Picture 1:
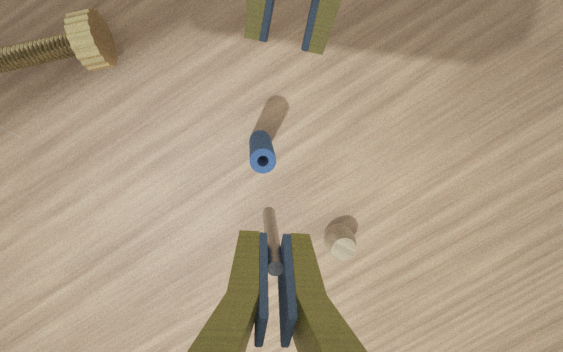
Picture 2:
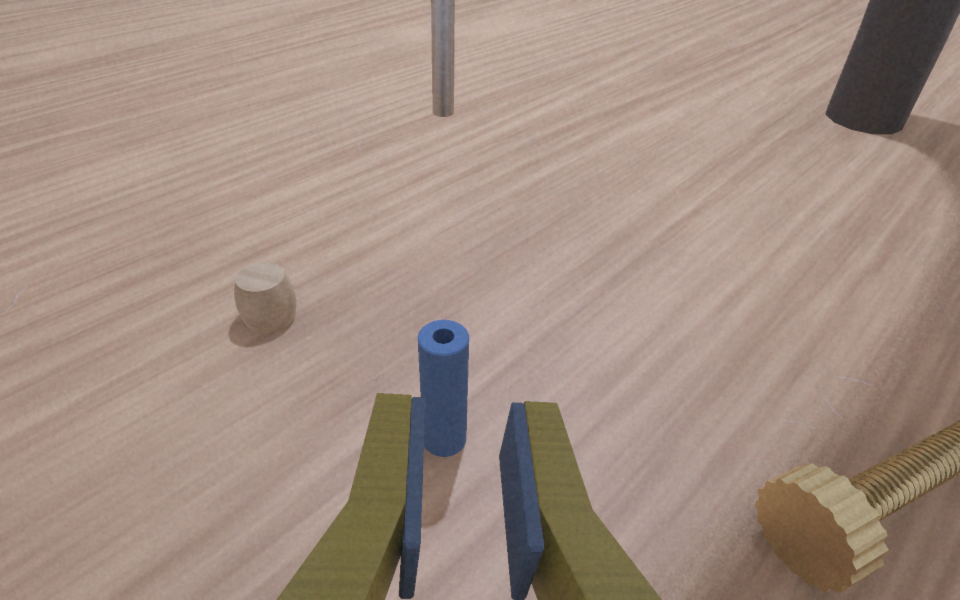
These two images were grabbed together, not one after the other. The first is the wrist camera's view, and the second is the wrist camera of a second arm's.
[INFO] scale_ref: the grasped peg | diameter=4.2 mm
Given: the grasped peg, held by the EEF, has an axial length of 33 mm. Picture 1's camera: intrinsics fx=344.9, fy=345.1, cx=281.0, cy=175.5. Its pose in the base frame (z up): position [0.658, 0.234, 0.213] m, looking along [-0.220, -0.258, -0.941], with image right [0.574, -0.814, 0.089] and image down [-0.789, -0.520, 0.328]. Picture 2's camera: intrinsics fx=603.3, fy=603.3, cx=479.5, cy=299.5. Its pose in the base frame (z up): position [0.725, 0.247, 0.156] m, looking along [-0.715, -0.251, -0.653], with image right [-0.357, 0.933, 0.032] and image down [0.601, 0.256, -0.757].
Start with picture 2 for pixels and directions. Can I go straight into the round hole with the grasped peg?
Yes. It's lined up and straight, so slide it straight in.
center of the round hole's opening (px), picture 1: [262, 161]
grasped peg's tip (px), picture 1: [268, 212]
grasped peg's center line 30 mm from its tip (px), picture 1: [274, 262]
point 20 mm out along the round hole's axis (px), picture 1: [264, 173]
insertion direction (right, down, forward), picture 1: [-0.09, -0.33, 0.94]
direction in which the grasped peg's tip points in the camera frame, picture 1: [-0.09, -0.33, 0.94]
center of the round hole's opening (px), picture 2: [443, 336]
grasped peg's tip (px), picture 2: [443, 112]
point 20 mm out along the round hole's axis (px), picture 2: [442, 276]
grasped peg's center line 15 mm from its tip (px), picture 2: [442, 33]
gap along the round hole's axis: 61.6 mm
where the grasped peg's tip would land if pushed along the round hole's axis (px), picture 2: [445, 336]
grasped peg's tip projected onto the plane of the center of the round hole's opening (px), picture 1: [262, 160]
